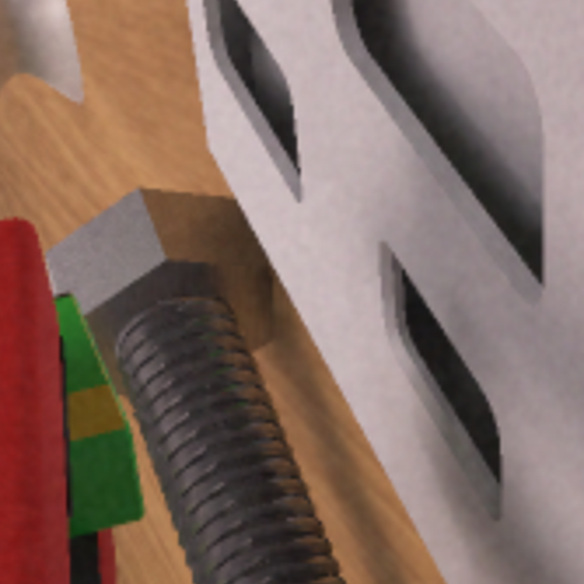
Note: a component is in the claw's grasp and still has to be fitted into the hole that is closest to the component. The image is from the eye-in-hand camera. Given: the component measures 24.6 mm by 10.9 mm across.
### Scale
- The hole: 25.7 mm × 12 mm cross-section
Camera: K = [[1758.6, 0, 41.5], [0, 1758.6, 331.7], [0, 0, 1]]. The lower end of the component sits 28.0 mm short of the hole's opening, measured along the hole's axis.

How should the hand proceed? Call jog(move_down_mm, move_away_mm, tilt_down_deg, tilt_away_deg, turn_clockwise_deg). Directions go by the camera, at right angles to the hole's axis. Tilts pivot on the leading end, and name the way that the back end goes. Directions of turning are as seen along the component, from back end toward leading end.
jog(5.9, -6.4, 2, 2, 6)

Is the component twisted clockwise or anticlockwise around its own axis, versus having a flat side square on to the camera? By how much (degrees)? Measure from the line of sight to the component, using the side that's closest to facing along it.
36° clockwise

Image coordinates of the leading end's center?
x=108, y=399

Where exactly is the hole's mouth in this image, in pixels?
x=437, y=375

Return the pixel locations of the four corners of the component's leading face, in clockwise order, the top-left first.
x=72, y=289, x=131, y=429, x=146, y=521, x=87, y=374

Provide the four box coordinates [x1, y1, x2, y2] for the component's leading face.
[72, 289, 146, 521]

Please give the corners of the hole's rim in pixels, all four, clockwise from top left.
x=380, y=240, x=495, y=418, x=497, y=521, x=388, y=339

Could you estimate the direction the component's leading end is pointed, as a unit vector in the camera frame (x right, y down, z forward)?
[0.97, -0.24, 0.08]

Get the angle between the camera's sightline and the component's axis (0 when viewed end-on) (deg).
84

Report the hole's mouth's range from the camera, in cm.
15.8 cm

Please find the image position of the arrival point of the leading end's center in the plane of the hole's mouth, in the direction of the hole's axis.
x=400, y=316
